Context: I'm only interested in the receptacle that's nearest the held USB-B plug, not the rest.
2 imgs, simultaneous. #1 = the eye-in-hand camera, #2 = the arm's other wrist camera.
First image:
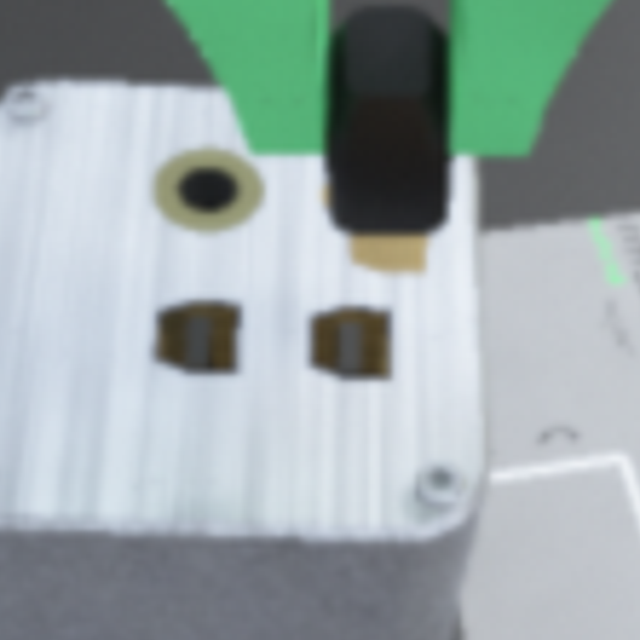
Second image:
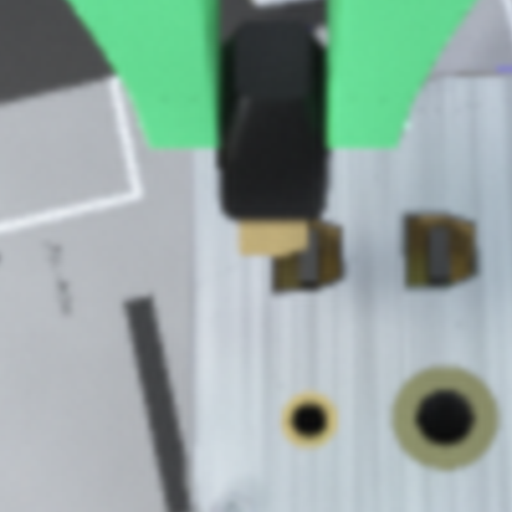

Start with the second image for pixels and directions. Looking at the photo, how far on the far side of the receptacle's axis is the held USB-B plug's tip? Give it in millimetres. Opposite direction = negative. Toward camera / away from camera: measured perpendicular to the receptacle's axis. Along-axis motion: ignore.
-0.9
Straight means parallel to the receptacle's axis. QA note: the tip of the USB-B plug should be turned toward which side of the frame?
Right
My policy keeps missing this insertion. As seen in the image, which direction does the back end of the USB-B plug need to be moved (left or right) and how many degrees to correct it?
Left, 6 degrees
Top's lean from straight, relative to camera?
10° away from the camera.
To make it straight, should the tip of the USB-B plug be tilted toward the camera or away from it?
The tip should be tilted 10° away from the camera.
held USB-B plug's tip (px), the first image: [388, 238]
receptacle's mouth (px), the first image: [349, 342]
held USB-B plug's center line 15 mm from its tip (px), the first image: [388, 152]
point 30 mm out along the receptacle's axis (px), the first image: [367, 138]
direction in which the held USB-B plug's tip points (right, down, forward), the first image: [0.00, 0.36, 0.93]
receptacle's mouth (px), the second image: [307, 254]
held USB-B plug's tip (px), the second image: [273, 225]
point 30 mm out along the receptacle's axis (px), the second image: [292, 160]
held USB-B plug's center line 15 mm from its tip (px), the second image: [273, 148]
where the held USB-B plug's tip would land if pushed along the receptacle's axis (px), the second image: [282, 266]
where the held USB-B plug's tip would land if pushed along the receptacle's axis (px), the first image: [378, 332]
